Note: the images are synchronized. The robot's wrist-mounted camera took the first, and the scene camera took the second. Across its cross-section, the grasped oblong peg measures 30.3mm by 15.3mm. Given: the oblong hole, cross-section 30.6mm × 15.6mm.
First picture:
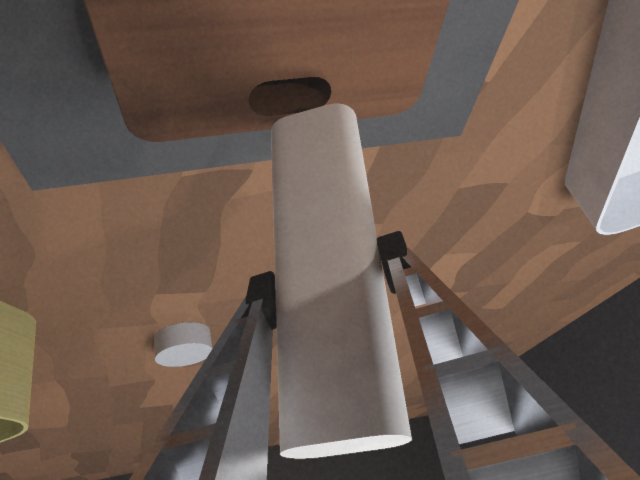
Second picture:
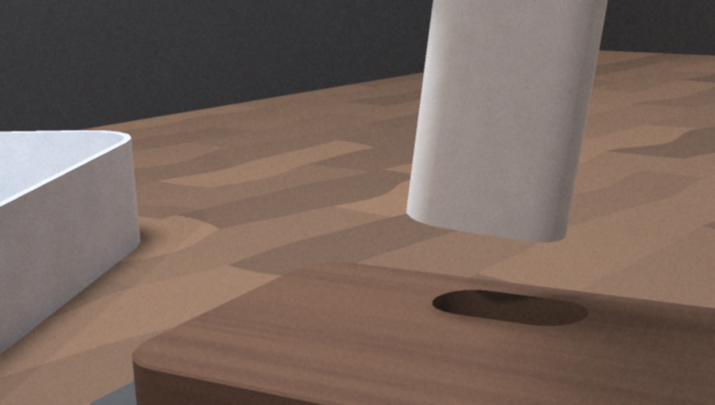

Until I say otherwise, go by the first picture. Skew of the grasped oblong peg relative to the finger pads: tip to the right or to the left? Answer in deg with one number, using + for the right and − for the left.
6
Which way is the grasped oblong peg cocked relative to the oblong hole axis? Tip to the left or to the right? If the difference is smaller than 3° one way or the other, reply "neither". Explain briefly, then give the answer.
Tip at [313, 126]
50 mm back along its center line: [325, 248]
If it were straight, that would be at [354, 244]
The difference has a component of 28.4 px to the left
At about 3.45 px/mm, that's 28.4 / 3.45 = 8.2 mm
Its tail end leans asin(8.2 / 50) = 9° that way, so its tip points to the right
So: right
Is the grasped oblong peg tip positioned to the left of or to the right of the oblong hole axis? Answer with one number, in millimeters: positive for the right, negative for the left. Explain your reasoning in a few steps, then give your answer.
Tip at [313, 126], oblong hole at [290, 97]
Gap along the axis ≈ 16.1 mm
Pushed straight in, it lands at [302, 96]
Its miss has a component of 11.7 px to the right
Scale that way ≈ 2.76 px/mm
Offset = 11.7 / 2.76 = 4.2 mm
So: 4.2
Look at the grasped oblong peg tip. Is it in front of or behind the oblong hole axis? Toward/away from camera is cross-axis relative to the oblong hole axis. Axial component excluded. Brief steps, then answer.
The first picture: tip at [313, 126], oblong hole at [290, 97]
The second picture: tip at [486, 221], oblong hole at [508, 306]
Let g be the gap along the axis, d the offset away from the first picture's camera, and s the offset to the right in the first picture
s ≈ 4.2 mm
In the first picture it looks 11.8 mm out along the axis: 0.66 g + 0.75 d - 0.01 s = 11.8
In the second picture it looks 16.0 mm out along the axis: 0.95 g + 0.32 d + 0.04 s = 16.0
Solving: g = 16.1 mm, d = 1.6 mm
So: behind
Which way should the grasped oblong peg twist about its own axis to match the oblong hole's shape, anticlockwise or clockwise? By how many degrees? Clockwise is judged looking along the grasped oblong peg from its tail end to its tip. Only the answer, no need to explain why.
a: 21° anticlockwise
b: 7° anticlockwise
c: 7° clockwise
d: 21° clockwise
d
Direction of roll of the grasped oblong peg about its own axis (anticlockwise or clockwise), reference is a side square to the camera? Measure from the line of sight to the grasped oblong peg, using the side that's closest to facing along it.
anticlockwise
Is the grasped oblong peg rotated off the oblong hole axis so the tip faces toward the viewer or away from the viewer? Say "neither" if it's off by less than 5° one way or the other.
neither
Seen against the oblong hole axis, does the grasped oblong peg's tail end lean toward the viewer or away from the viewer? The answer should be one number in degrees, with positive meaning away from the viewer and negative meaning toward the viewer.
-3
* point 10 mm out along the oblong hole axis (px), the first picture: [296, 115]
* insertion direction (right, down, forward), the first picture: [-0.25, -0.81, 0.53]
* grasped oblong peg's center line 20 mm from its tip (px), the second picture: [501, 118]
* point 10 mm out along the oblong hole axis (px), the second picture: [507, 256]
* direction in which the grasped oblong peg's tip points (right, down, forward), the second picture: [-0.11, 0.95, 0.31]
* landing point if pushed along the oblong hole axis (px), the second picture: [487, 303]
